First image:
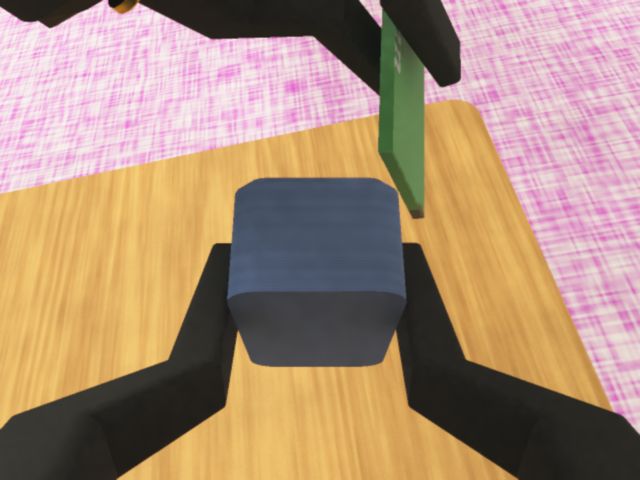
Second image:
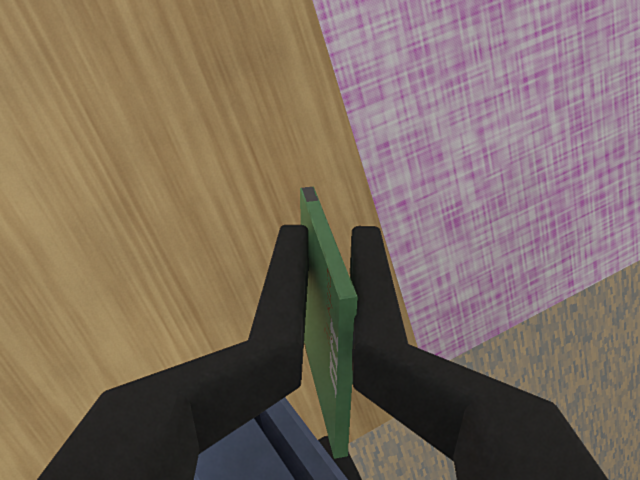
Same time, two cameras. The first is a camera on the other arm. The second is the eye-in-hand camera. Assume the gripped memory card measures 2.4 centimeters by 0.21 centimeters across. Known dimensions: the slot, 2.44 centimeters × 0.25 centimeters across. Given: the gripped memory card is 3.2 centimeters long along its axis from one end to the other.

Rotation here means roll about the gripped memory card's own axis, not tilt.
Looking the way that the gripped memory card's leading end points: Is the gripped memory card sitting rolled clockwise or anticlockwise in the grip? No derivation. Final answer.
Anticlockwise
